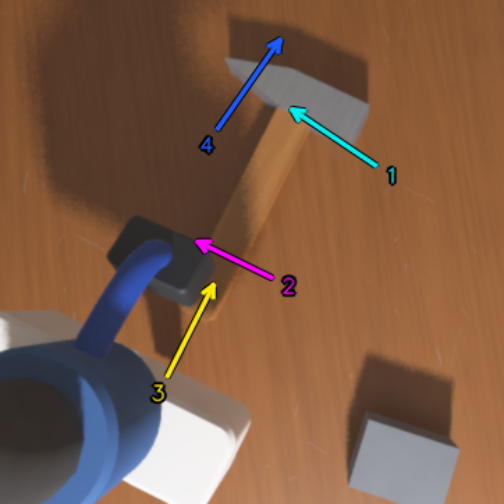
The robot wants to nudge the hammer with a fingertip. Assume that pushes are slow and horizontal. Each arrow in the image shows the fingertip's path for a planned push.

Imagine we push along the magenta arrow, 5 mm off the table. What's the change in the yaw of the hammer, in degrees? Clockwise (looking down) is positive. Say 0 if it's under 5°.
21
